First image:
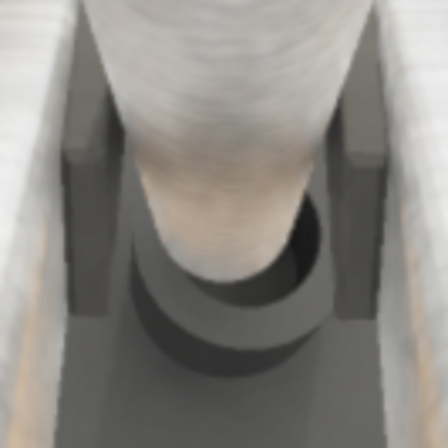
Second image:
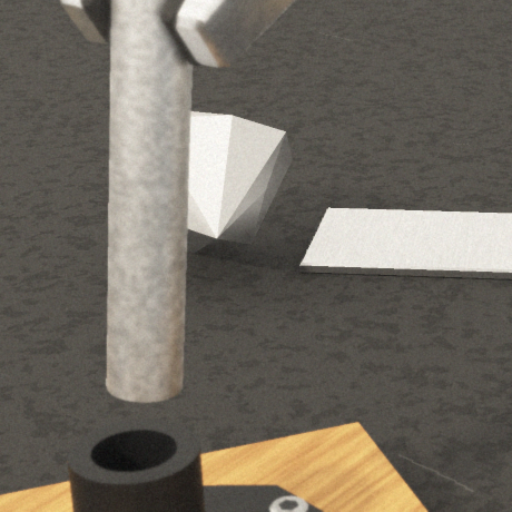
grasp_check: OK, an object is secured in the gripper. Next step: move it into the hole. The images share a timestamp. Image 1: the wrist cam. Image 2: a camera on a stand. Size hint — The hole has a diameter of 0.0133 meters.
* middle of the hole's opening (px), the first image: [247, 233]
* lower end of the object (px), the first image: [223, 212]
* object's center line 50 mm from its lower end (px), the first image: [225, 119]
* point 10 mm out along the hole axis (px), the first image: [256, 212]
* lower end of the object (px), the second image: [144, 386]
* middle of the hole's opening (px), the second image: [134, 450]
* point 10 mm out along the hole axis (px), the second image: [128, 393]
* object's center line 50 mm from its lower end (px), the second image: [151, 64]
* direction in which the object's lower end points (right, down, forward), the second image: [-0.08, 0.94, 0.33]
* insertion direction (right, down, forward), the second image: [0.01, 0.93, 0.37]
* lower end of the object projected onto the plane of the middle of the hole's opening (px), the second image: [150, 453]
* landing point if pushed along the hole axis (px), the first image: [215, 236]
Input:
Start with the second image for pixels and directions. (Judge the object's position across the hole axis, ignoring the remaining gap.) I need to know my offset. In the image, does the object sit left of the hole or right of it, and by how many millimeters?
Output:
Right of it, 2 mm
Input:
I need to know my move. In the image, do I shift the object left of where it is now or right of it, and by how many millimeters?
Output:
Left of it, 2 mm
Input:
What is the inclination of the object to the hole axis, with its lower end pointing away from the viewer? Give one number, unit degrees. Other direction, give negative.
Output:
-1
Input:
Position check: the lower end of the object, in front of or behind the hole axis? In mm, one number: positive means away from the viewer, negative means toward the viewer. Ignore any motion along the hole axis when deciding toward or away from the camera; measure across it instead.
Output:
-2
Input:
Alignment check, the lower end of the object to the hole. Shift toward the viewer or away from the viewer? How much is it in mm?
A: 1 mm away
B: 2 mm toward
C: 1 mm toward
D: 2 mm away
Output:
D
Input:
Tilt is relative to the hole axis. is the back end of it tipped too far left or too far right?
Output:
right
